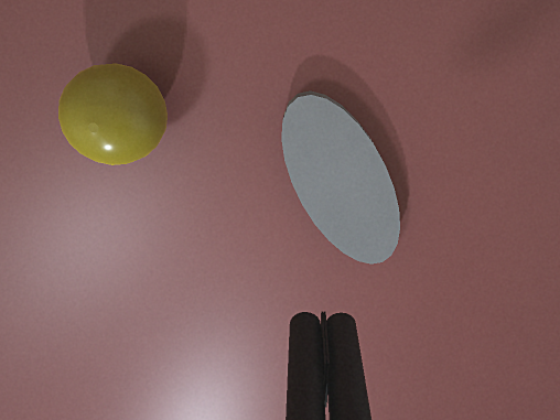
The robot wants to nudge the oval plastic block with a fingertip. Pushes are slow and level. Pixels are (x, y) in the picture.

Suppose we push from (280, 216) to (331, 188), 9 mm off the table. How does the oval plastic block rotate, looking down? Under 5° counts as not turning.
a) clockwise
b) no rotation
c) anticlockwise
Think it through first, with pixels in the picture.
In the picture, it goes mostly right.
The center of mass is at (342, 181).
The push's line passes through the center of mass.
Pushing right, through the center of mass, slides it with almost no turn.
Answer: b
